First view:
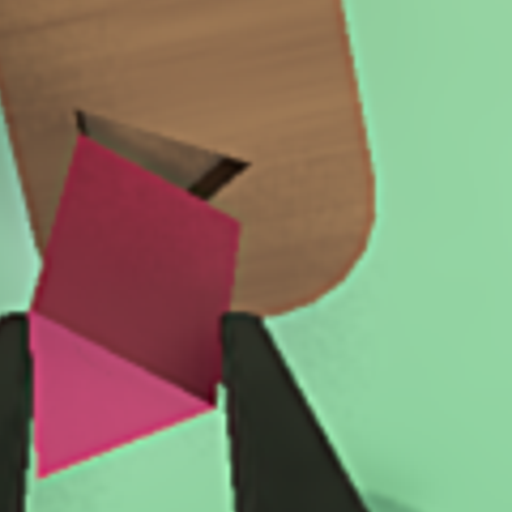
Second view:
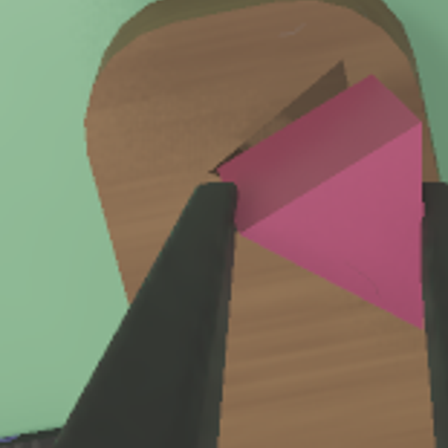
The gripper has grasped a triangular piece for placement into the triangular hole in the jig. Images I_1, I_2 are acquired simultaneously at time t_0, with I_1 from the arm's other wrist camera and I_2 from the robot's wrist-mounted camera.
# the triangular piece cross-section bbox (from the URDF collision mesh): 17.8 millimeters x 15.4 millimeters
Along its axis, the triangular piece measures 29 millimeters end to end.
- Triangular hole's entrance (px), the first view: (146, 184)
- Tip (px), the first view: (134, 216)
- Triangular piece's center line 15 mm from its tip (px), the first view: (114, 305)
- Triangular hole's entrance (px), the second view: (310, 152)
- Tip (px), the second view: (321, 164)
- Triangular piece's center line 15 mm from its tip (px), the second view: (340, 195)
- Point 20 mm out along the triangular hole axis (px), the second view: (308, 237)
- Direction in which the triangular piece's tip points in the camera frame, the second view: [-0.12, -0.12, 0.99]
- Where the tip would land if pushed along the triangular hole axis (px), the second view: (321, 141)
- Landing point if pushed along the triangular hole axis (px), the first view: (134, 196)
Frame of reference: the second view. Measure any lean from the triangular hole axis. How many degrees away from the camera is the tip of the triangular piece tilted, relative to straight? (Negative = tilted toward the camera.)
12°
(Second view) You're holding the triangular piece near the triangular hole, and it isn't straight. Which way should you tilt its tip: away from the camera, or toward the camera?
toward
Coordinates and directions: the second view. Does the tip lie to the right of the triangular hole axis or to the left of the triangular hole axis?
Right
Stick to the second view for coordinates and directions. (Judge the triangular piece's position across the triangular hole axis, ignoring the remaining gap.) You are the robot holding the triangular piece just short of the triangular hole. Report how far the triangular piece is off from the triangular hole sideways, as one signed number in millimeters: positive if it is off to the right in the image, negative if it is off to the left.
+1.2 mm
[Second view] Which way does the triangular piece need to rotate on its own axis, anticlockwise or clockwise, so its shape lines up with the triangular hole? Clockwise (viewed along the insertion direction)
Anticlockwise
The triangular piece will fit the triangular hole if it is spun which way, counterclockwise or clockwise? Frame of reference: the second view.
counterclockwise
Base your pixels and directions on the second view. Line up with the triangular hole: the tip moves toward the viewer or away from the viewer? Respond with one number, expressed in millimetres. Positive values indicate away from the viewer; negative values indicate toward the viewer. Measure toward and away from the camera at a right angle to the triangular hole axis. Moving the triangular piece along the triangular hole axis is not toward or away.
1.2
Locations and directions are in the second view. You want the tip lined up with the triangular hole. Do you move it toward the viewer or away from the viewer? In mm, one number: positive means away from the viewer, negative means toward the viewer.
1.2
